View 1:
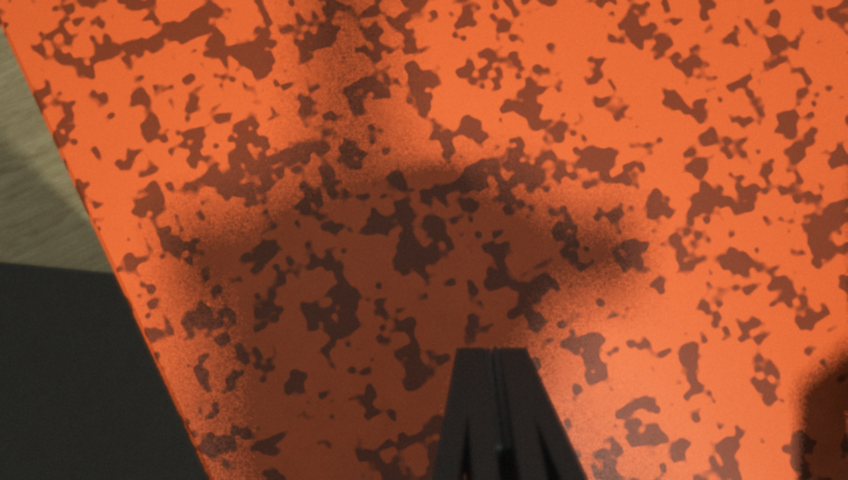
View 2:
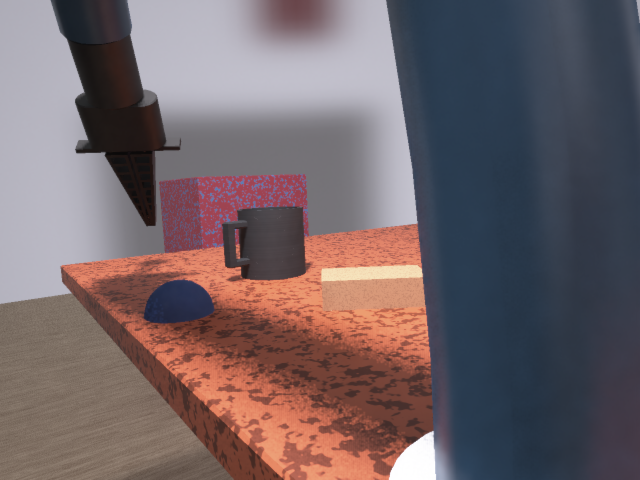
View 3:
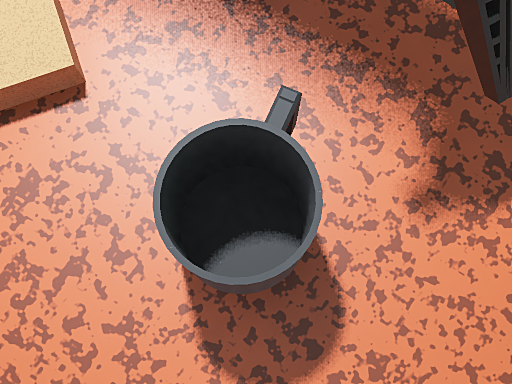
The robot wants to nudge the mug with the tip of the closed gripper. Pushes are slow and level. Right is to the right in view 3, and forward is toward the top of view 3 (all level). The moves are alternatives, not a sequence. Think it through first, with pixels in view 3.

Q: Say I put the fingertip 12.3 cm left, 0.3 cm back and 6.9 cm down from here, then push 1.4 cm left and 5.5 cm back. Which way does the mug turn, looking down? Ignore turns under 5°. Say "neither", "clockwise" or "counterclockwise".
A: Center of mass: (244, 207)
Path: (266, 140) to (244, 225)
The line of the push goes through the center of mass.
That leaves almost no lever to turn it.
Answer: neither

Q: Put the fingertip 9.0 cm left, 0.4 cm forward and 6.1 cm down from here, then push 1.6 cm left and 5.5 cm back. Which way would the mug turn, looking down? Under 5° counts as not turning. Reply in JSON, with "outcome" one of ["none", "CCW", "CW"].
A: Center of mass: (244, 207)
Path: (318, 126) to (293, 212)
Looking along the push, its line passes 2.8 cm left of the center of mass.
Pushing on the left turns it clockwise.
Answer: {"outcome": "CW"}

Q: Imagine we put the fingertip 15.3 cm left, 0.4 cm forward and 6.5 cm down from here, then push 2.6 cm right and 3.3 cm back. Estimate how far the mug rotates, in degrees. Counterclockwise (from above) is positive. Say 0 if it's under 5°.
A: Center of mass: (244, 207)
Path: (219, 127) to (260, 178)
Looking along the push, its line passes 2.2 cm left of the center of mass.
Pushing on the left turns it clockwise.
Answer: -15

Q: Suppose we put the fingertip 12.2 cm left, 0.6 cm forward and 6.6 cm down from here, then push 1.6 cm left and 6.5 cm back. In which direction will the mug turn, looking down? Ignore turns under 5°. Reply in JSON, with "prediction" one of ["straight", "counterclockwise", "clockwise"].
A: Center of mass: (244, 207)
Path: (268, 124) to (242, 223)
The line of the push goes through the center of mass.
That leaves almost no lever to turn it.
Answer: {"prediction": "straight"}

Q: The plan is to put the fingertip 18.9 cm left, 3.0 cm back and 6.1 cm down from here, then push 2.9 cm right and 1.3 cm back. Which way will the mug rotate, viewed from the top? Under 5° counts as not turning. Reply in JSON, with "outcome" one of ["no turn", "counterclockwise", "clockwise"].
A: Center of mass: (244, 207)
Path: (160, 177) to (207, 197)
The line of the push goes through the center of mass.
That leaves almost no lever to turn it.
Answer: {"outcome": "no turn"}
